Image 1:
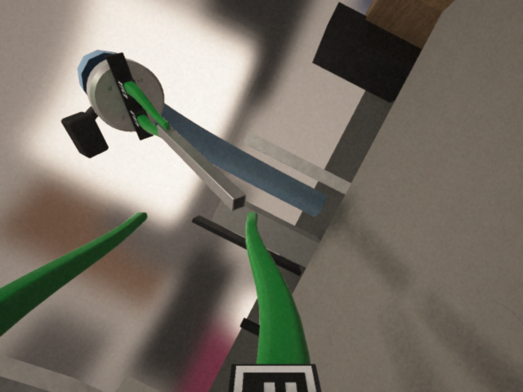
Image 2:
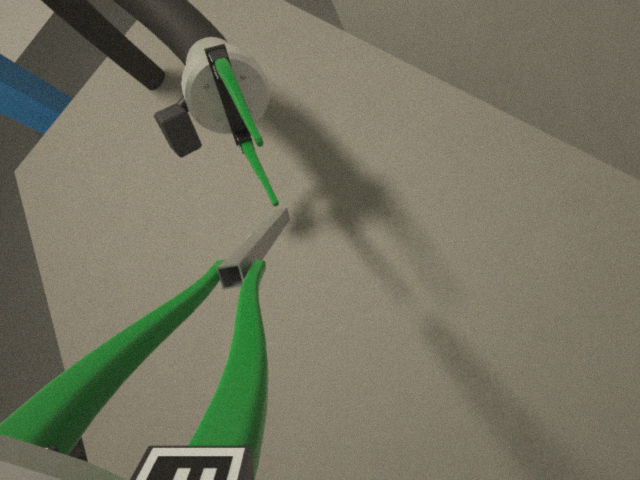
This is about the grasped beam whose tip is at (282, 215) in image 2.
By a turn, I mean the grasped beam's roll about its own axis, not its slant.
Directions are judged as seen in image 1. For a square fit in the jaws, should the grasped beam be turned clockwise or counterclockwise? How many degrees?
11.8° counterclockwise
